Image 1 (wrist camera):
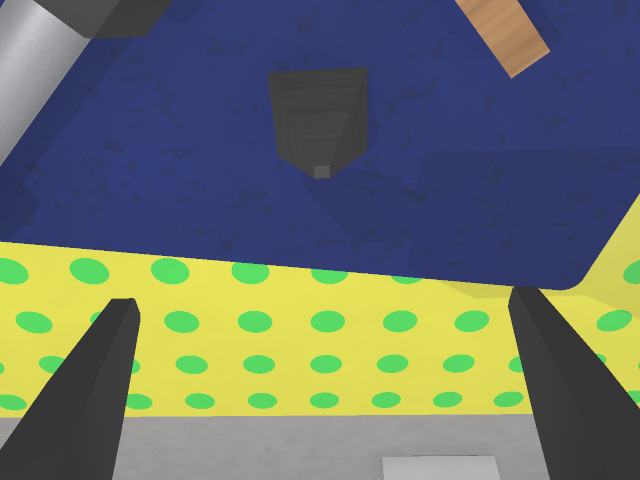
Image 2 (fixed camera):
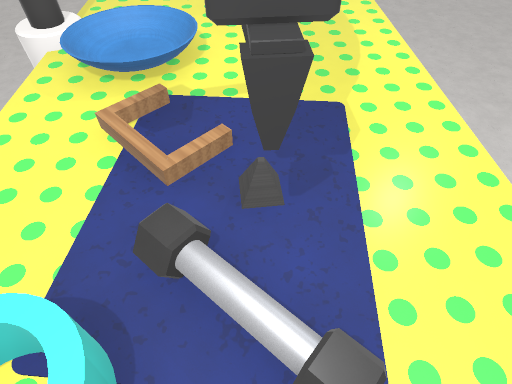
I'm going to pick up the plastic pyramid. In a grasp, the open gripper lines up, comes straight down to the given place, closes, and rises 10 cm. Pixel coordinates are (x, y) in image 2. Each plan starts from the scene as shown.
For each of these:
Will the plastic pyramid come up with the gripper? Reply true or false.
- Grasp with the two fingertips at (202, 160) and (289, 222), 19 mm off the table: false
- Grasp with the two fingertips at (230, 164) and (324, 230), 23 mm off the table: false
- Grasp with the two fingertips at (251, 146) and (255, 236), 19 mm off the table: true
